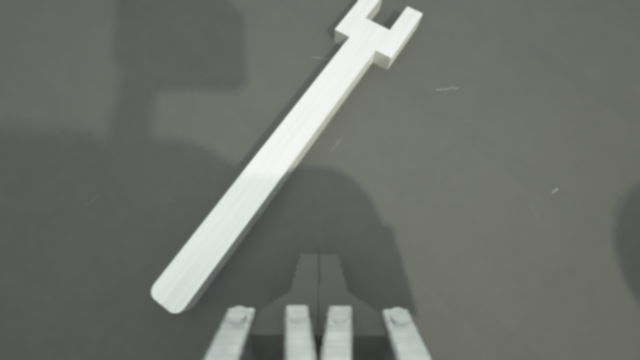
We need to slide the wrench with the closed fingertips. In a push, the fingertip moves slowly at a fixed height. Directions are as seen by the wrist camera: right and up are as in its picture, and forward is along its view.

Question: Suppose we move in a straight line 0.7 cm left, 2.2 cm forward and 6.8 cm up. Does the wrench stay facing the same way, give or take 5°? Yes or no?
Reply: No
